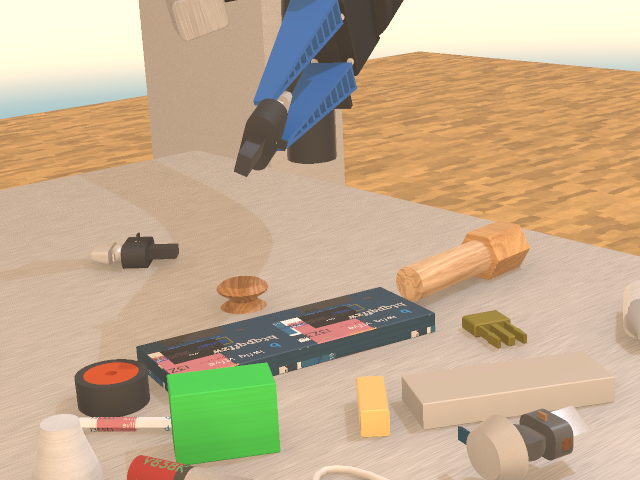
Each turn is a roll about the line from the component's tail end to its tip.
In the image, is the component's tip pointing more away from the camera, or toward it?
toward
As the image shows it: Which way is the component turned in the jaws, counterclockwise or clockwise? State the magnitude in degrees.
clockwise, 27°
